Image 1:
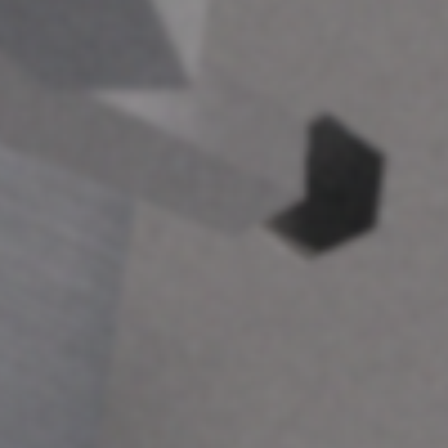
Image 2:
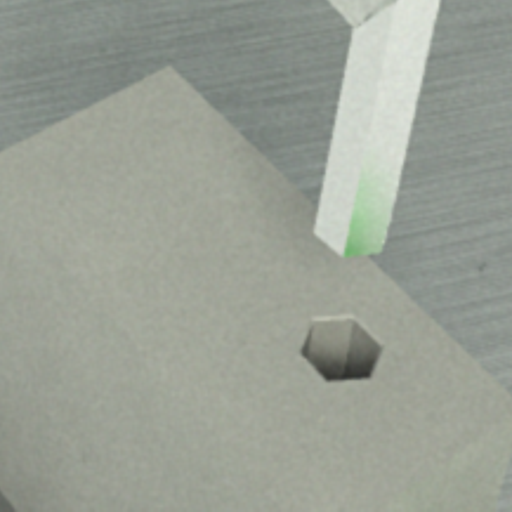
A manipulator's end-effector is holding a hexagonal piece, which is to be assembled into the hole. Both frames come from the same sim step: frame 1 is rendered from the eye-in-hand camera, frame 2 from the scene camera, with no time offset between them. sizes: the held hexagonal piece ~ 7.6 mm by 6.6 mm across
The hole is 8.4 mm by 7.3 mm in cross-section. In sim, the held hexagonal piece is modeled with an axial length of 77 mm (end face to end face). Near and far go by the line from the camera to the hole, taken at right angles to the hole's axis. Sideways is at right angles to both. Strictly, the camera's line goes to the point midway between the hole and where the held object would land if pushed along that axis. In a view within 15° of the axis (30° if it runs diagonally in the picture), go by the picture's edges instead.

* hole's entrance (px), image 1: (315, 187)
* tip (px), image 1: (239, 160)
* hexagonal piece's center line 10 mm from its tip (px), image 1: (173, 127)
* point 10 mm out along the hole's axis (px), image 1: (272, 161)
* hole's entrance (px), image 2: (341, 347)
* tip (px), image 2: (351, 228)
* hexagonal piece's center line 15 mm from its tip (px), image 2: (374, 117)
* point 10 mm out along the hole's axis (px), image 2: (352, 284)
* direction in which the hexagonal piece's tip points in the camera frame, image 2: [-0.08, 0.80, 0.60]
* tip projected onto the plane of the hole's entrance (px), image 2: (331, 342)
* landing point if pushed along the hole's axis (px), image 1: (319, 206)
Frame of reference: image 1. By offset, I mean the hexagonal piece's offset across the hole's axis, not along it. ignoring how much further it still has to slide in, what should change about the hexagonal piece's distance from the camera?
make it farther
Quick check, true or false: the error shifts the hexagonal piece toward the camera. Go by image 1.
True
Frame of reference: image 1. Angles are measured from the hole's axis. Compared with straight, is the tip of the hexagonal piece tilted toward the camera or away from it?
The tip is tilted 2° toward the camera.
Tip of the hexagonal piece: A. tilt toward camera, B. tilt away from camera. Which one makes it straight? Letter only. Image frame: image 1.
B
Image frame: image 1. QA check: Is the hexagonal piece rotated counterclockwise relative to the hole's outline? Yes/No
Yes
